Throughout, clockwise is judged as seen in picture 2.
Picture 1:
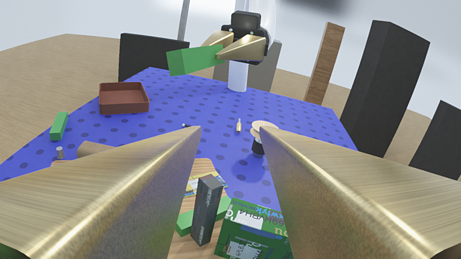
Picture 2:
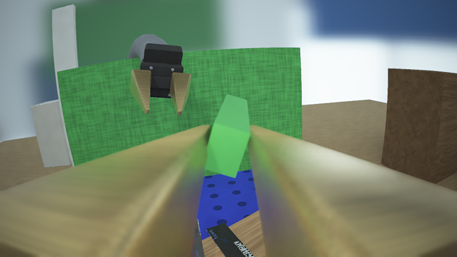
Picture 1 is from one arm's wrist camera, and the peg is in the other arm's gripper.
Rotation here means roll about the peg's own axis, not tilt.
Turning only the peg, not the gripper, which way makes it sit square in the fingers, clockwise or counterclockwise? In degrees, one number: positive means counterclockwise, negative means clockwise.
16
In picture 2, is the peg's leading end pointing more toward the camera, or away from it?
away
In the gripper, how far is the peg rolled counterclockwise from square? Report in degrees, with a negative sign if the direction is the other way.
-16
